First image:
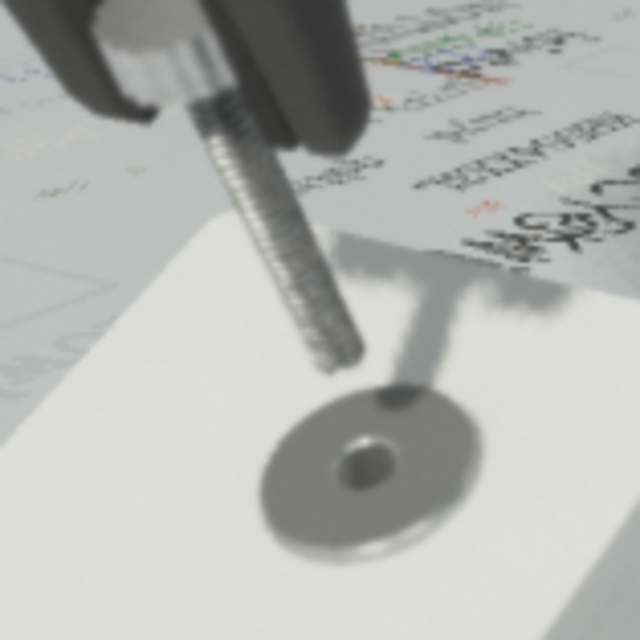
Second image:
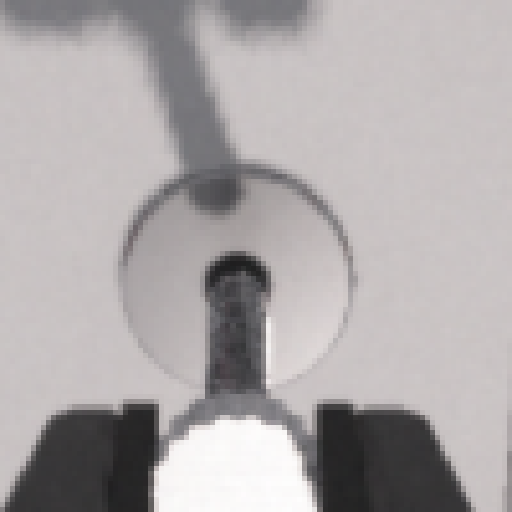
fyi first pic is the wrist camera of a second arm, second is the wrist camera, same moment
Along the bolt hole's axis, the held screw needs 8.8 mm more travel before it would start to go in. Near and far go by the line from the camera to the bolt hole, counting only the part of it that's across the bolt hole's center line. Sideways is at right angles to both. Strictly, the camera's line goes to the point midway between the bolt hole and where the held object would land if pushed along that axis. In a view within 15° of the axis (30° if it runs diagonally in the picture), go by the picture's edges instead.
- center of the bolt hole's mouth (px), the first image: (365, 463)
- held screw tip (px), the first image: (341, 357)
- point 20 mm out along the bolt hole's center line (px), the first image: (269, 252)
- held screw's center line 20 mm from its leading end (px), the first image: (234, 135)
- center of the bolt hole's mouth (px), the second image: (237, 285)
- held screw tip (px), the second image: (237, 300)
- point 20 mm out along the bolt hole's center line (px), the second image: (234, 385)
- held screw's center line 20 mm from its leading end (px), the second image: (237, 422)
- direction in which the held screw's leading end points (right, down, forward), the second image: [0.00, -0.22, 0.98]
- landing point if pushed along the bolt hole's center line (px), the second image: (238, 260)
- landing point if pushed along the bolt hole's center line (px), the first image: (380, 446)
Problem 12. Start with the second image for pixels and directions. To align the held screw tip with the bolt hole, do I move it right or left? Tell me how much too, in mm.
0.1 mm left
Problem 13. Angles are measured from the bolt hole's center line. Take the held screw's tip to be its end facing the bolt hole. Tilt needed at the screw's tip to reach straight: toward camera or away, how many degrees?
Away, 2°
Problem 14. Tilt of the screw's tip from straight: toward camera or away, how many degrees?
Toward, 2°
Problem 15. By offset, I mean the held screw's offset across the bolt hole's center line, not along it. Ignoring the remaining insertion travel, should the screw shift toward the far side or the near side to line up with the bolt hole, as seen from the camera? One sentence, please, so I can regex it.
It should shift toward the far side.
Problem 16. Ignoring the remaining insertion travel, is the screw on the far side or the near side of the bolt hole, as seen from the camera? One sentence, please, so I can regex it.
It is on the near side.
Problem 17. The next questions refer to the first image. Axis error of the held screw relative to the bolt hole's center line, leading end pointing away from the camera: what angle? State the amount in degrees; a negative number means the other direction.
+2
